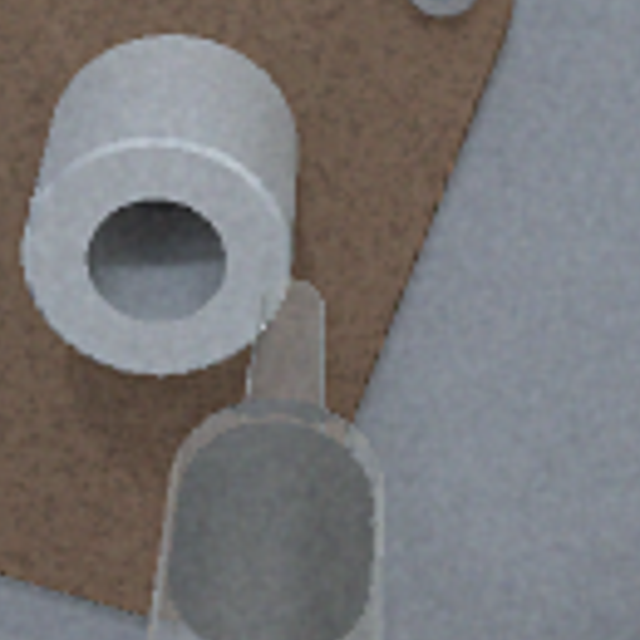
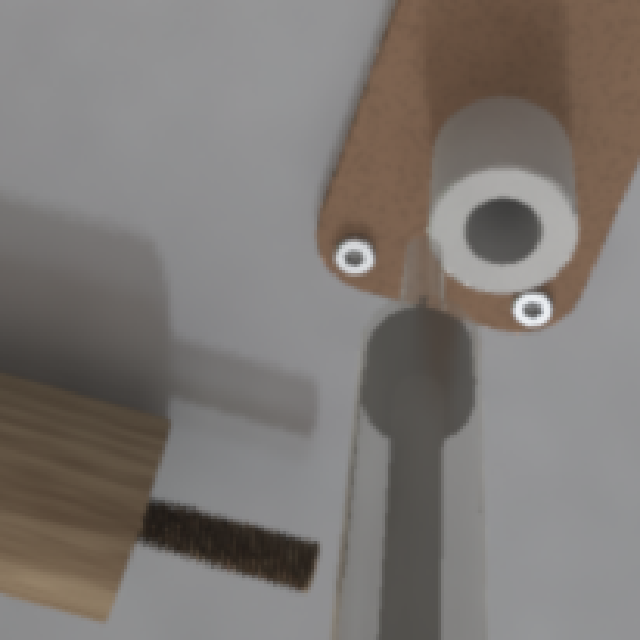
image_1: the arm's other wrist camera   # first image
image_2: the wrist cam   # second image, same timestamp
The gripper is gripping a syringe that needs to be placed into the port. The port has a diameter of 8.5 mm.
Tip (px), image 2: (424,252)
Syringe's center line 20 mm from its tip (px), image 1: (272,536)
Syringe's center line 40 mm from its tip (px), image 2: (413,534)
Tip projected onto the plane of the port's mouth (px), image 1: (294,267)
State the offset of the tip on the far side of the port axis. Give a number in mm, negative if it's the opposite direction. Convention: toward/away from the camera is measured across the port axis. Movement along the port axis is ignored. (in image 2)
0
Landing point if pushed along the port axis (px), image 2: (426,228)
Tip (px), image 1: (292,305)
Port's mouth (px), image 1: (156,261)
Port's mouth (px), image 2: (503,231)
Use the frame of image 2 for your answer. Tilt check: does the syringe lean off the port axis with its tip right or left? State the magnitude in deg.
Left, 1 degree
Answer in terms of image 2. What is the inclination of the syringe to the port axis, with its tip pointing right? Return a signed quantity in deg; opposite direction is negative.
-1
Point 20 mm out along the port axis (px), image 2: (504,357)
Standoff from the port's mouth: 4 mm
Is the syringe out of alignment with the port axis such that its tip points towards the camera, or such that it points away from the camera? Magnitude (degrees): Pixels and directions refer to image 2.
Away, 4 degrees
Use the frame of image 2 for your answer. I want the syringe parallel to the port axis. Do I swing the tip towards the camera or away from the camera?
Towards
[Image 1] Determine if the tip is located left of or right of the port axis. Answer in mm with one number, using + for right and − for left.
+8
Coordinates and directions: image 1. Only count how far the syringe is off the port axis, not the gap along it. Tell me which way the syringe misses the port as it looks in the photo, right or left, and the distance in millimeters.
Right, 8 millimeters
